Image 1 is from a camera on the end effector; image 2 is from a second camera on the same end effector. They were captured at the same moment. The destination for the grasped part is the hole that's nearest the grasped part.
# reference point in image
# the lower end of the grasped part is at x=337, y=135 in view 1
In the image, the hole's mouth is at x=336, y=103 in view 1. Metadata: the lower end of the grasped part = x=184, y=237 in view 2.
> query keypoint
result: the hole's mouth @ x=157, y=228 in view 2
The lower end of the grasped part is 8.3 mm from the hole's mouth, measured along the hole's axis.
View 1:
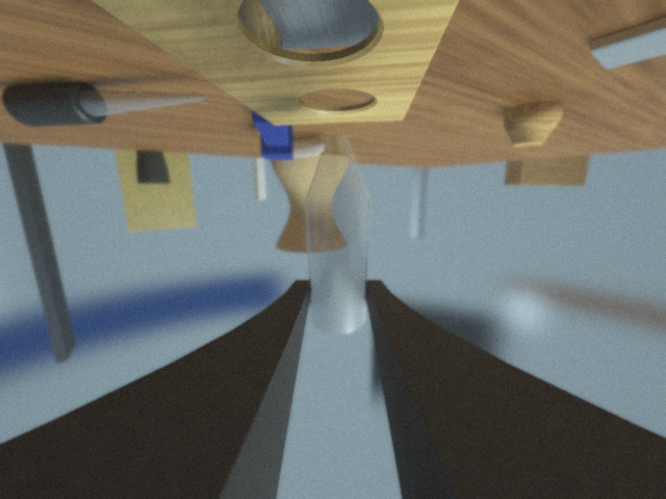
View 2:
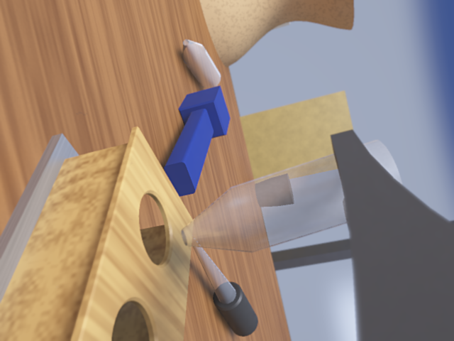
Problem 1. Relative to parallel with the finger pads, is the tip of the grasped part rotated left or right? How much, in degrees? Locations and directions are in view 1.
0 degrees
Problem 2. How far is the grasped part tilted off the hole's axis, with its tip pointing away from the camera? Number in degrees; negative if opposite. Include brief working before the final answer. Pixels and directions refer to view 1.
If it were straight, the grasped part would be seen about 80° from end-on
It's seen about 89° from end-on
Its rear end leans 89 - 80 = 9° farther from the camera, so its tip points closer to the camera
Answer: -9
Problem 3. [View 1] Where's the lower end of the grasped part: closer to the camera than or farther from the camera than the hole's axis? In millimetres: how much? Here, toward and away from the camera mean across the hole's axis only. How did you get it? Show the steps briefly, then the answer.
View 1: tip at x=337, y=135, hole at x=336, y=103
View 2: tip at x=184, y=237, hole at x=157, y=228
Let g be the gap along the axis, d the offset away from view 1's camera, and s the offset to the right in view 1
s ≈ 0.2 mm
In view 1 it looks 6.5 mm out along the axis: 0.96 g + 0.27 d = 6.5
In view 2 it looks 3.5 mm across the axis (down is positive): -0.67 d - 0.74 s = 3.5
Solving: g = 8.3 mm, d = -5.4 mm
Answer: 5.4 mm closer
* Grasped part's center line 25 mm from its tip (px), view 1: x=337, y=236
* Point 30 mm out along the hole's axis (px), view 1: x=336, y=224
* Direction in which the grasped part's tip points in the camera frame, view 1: [-0.01, -0.93, -0.37]
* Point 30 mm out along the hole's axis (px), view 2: x=270, y=205
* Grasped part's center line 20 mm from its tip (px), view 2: x=262, y=212
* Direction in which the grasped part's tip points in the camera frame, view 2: [-0.95, 0.31, 0.08]
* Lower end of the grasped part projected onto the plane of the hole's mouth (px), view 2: x=152, y=243
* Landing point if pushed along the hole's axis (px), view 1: x=337, y=95
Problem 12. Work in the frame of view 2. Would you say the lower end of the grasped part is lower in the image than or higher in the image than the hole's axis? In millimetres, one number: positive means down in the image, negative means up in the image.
+3.6
